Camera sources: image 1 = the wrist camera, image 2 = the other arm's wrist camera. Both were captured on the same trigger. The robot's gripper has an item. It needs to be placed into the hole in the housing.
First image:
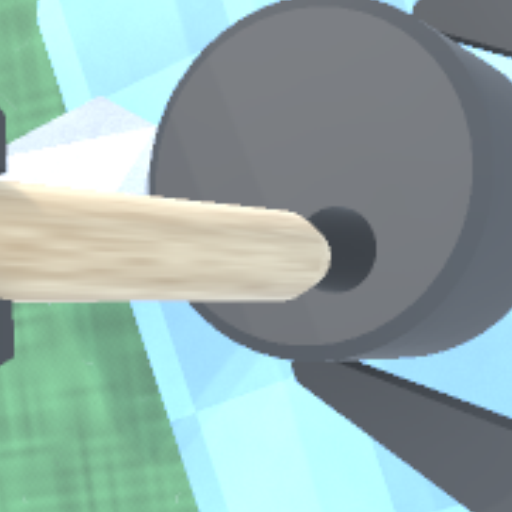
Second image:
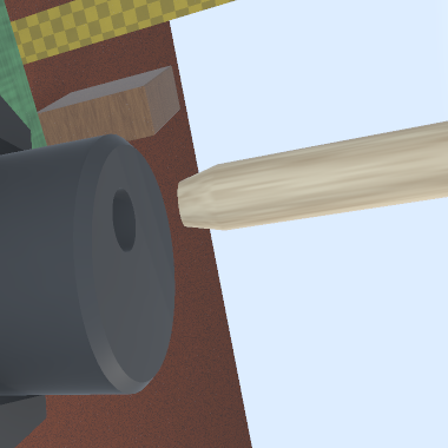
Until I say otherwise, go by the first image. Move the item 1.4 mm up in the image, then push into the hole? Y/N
No. Tilt the item's back end 4° towards the camera, pivoting on its tip. Then make that move, and slide it straight in.
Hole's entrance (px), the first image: [334, 250]
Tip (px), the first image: [302, 257]
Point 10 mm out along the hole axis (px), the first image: [308, 246]
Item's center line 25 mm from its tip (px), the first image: [206, 252]
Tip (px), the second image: [183, 204]
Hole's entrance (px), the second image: [124, 220]
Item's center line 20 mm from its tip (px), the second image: [307, 183]
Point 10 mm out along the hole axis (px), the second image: [179, 213]
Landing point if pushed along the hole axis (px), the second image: [124, 212]
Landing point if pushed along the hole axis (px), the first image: [331, 260]
